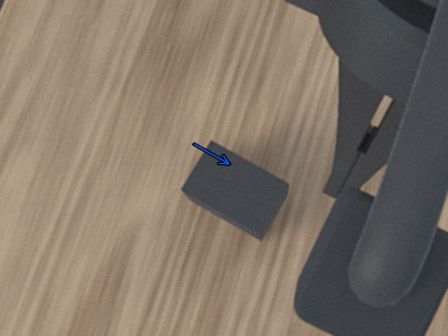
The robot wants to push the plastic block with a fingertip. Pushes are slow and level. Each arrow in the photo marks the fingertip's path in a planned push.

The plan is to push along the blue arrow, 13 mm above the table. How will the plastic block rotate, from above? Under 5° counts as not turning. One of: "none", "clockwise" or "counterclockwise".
clockwise

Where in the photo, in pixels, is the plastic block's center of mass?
(237, 192)

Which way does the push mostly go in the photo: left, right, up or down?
right
